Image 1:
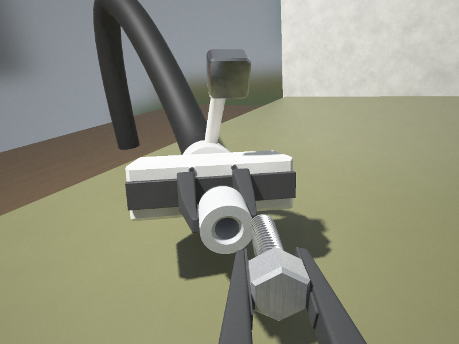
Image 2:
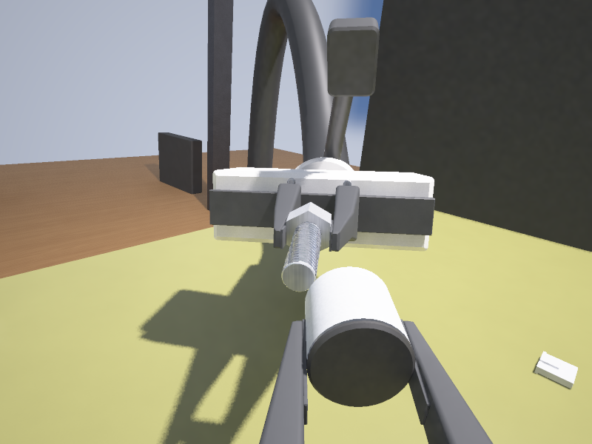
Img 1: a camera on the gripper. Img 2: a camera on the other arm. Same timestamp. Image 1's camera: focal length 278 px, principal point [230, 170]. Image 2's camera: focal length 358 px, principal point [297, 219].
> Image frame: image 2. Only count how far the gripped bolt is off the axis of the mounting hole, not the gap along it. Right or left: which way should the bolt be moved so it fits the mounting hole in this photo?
right

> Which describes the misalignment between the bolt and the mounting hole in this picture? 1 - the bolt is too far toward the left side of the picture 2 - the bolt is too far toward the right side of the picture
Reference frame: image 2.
1

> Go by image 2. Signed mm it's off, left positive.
15.0 mm

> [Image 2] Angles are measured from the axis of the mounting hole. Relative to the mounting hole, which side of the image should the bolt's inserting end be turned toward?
Right

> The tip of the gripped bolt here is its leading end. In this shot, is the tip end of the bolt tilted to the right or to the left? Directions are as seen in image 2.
It's tilted to the left.

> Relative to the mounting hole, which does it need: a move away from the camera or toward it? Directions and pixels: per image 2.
away

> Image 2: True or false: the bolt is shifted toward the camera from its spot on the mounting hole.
True

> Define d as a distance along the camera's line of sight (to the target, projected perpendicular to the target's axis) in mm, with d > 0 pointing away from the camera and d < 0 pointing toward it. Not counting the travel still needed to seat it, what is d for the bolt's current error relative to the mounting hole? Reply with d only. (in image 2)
-7.5
